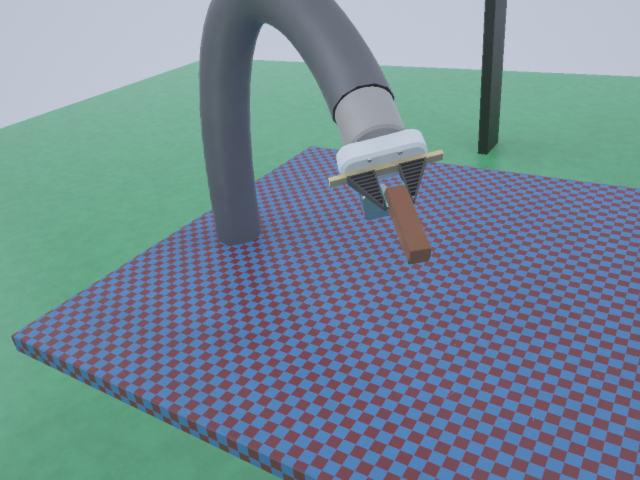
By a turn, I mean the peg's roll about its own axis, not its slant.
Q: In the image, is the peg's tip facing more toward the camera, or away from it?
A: Toward
